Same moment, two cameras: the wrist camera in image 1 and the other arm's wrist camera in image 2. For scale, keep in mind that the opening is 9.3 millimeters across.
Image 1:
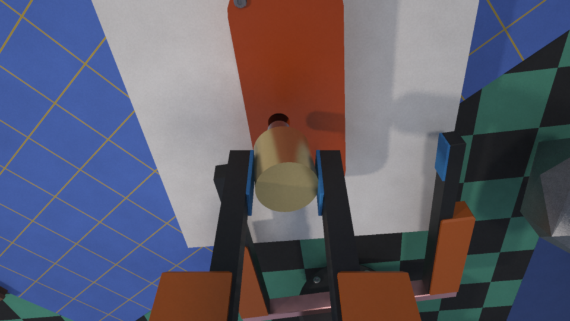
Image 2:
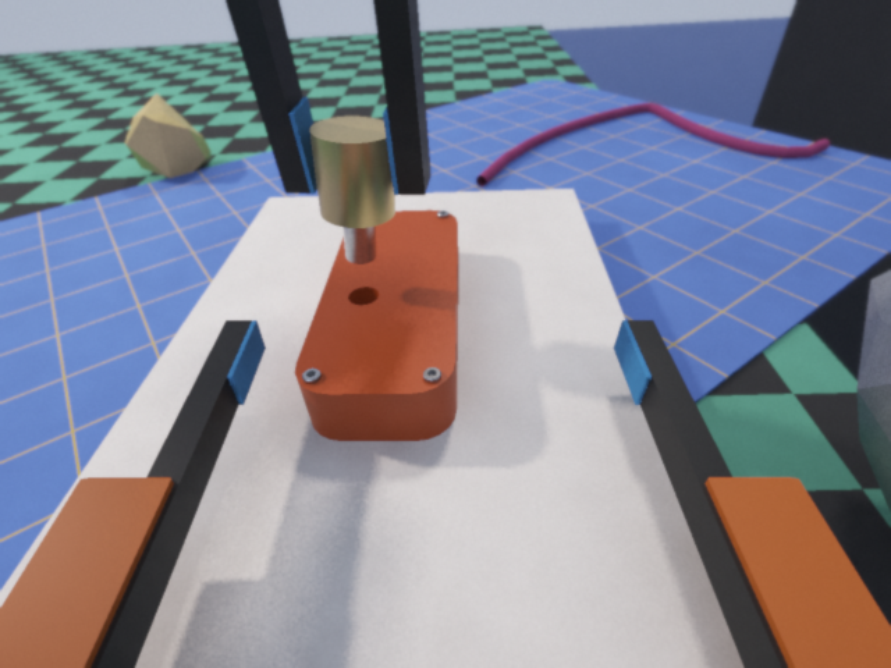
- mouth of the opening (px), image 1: (278, 122)
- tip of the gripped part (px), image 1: (278, 130)
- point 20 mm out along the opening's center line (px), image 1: (278, 150)
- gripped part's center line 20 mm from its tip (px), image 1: (283, 159)
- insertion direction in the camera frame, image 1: [0.00, -0.60, 0.80]
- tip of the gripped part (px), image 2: (361, 256)
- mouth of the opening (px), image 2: (363, 295)
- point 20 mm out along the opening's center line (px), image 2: (352, 236)
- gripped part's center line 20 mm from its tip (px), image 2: (356, 190)
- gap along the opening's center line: 12 mm
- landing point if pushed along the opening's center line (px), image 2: (367, 288)
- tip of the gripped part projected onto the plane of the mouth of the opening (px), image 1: (279, 115)
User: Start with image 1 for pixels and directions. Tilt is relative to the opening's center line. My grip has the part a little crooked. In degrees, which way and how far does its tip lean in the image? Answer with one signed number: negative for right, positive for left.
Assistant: 5°
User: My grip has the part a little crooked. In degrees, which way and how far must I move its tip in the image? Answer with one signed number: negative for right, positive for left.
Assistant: -5°
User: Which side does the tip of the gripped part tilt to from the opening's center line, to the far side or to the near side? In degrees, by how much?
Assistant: 1° to the far side
